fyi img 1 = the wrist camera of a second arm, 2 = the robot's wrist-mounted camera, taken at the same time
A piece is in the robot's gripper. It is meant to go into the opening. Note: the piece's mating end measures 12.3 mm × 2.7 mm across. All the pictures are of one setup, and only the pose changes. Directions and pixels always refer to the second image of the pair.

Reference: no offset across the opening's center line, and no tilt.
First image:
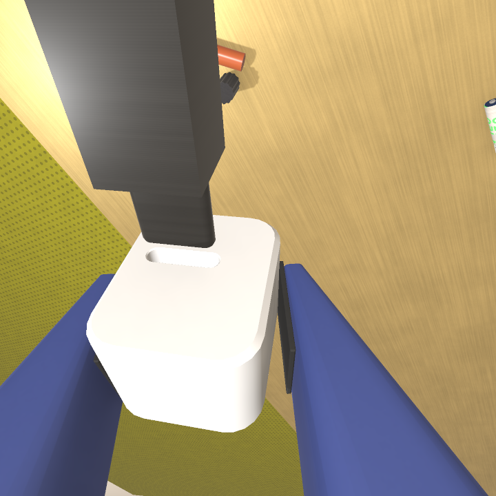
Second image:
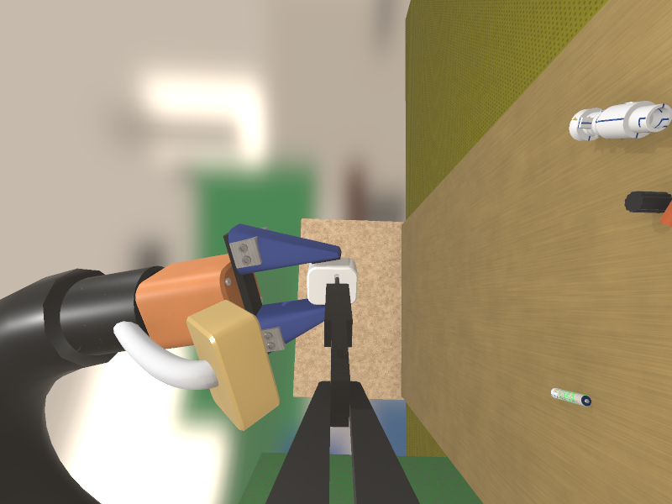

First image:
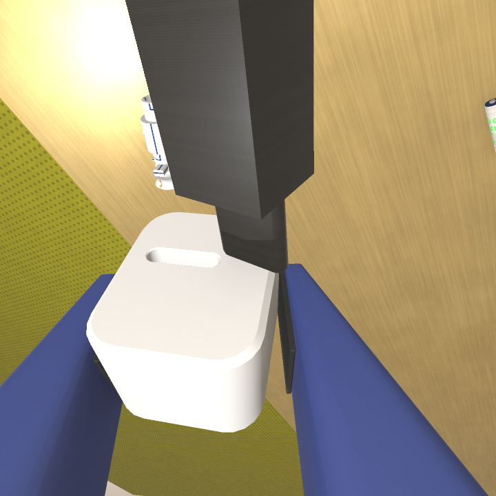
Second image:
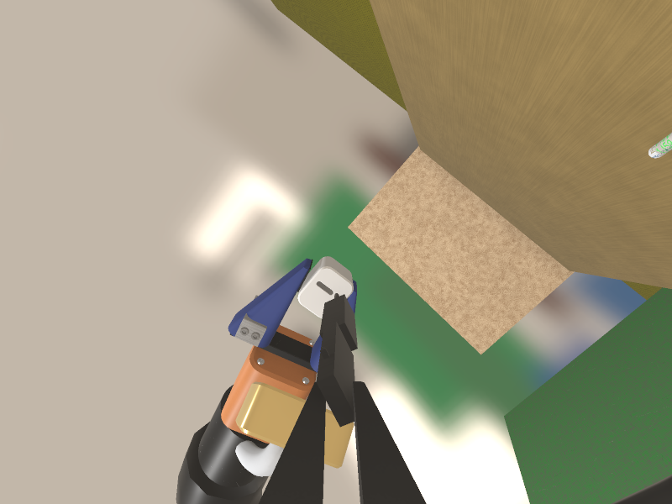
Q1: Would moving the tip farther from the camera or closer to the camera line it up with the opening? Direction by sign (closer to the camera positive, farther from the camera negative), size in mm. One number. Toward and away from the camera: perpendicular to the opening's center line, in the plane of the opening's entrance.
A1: 8
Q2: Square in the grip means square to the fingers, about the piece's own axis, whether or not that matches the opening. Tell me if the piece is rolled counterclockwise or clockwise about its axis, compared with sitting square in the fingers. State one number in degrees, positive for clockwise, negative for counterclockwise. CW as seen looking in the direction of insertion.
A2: -26
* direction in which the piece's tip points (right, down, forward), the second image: [0.02, -0.19, 0.98]

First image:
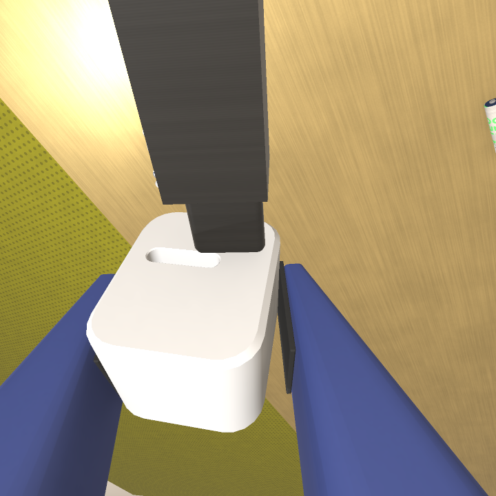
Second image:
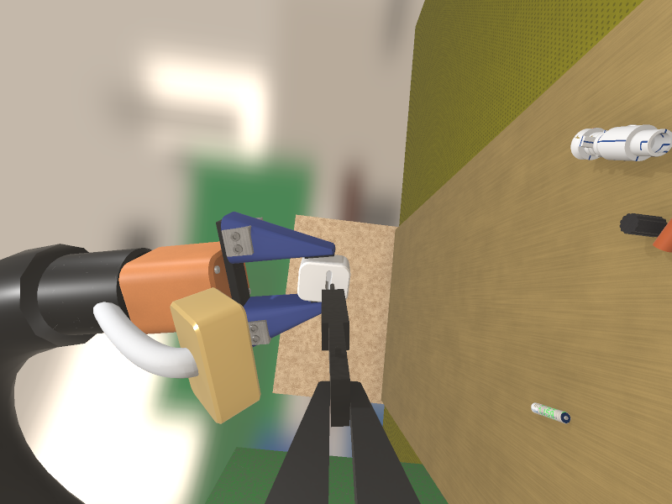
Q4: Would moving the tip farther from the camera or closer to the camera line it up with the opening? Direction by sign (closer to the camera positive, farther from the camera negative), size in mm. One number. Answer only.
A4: 8
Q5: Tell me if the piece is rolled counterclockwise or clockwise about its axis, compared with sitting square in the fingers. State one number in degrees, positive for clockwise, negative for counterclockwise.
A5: -2
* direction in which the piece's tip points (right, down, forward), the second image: [-0.04, -0.26, 0.97]

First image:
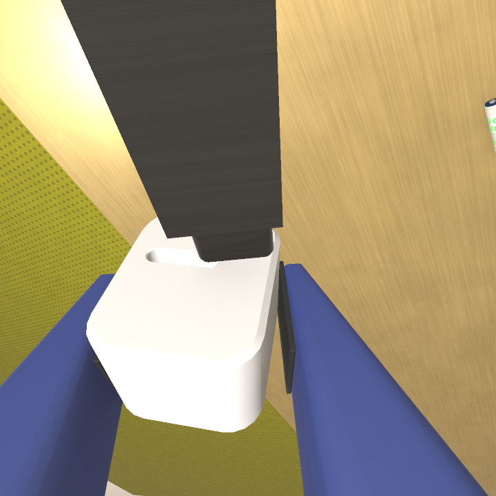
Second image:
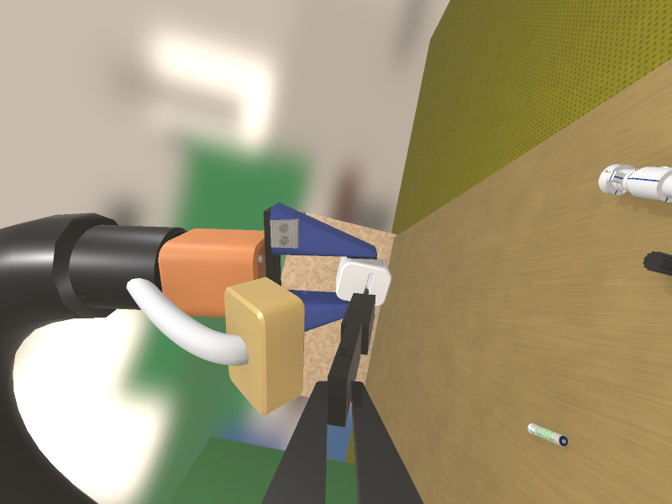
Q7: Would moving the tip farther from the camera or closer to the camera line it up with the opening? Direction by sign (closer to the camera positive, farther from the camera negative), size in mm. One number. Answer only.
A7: 9
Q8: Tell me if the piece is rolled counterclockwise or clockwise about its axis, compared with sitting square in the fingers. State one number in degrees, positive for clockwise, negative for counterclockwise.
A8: 0
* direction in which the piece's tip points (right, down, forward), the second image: [0.19, -0.22, 0.96]

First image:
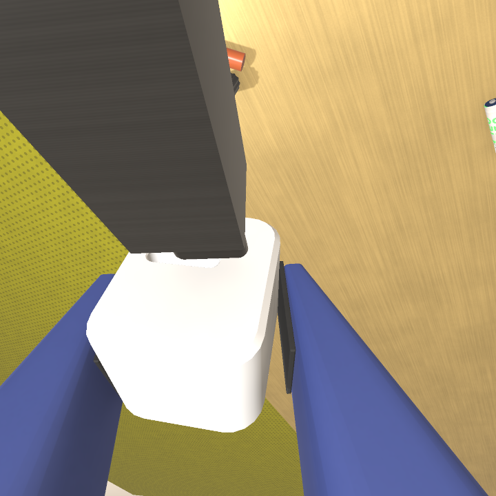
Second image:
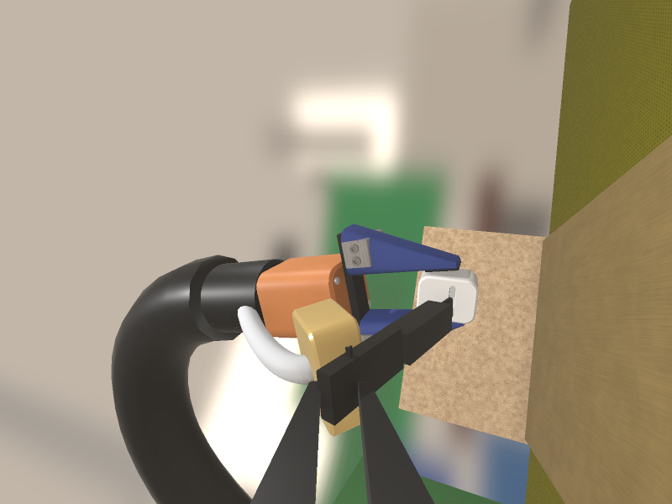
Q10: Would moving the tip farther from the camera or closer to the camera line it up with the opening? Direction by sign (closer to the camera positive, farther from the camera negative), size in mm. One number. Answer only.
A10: 5
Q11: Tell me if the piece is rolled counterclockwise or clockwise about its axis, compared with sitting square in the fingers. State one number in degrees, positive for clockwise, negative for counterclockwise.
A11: -8
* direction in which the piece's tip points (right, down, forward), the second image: [0.67, -0.19, 0.71]
